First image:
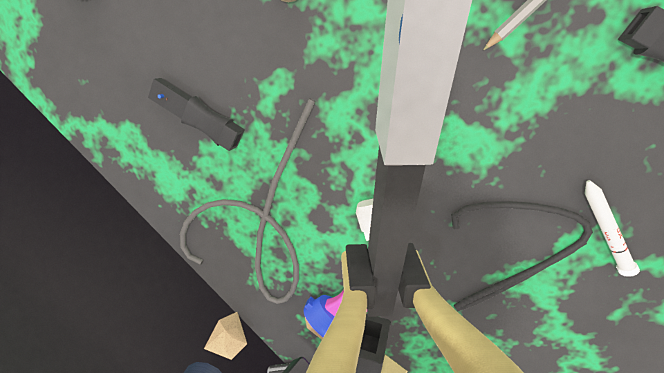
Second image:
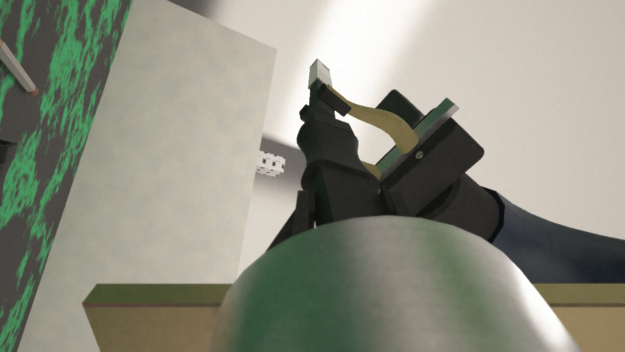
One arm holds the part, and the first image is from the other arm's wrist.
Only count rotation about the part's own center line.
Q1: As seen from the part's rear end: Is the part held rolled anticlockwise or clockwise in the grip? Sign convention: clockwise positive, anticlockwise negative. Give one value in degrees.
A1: 21
